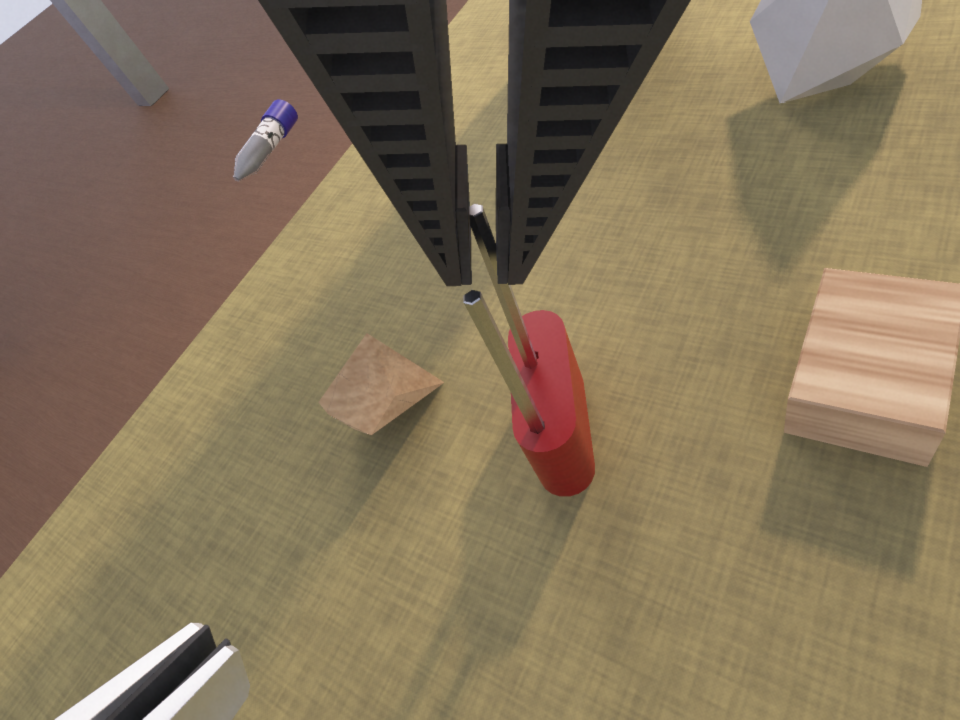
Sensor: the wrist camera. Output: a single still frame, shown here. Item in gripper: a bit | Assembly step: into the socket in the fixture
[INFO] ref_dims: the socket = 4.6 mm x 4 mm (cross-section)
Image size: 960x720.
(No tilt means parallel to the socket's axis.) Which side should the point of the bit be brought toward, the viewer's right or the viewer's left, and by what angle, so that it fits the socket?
The viewer's right, 2°
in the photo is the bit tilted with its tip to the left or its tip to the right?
left
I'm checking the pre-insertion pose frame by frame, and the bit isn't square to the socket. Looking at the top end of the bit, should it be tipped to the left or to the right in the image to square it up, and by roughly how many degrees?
To the left, about 2°
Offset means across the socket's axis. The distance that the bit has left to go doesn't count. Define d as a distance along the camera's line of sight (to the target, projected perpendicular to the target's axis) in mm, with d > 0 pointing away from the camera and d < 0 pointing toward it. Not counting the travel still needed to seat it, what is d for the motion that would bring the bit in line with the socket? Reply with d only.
2.6
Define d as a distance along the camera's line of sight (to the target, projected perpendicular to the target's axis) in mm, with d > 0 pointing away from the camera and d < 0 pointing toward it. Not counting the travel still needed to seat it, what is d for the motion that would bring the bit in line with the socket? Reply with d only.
2.6
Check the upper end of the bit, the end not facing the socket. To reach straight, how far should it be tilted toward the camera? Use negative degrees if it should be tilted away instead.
-2°
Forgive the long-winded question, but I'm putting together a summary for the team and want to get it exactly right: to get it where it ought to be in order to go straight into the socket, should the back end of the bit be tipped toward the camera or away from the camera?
Away
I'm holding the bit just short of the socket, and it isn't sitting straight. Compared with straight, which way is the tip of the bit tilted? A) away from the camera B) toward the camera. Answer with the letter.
A
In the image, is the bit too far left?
Yes
